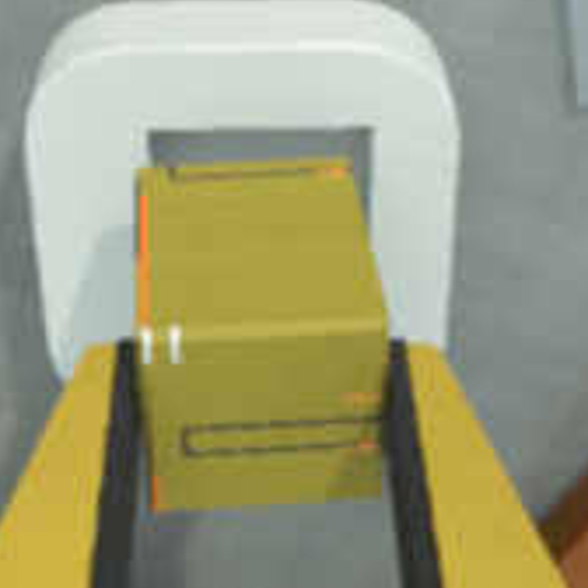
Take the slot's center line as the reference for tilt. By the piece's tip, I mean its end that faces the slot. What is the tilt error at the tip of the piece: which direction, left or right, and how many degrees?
Left, 4°

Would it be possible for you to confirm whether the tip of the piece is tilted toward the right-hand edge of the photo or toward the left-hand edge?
It is tilted toward the left-hand edge.

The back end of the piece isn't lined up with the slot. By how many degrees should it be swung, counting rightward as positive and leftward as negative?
-4°

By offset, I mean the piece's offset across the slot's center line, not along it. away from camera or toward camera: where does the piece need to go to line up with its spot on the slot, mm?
away from camera, 1.5 mm

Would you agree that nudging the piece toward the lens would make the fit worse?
Yes

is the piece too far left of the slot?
yes
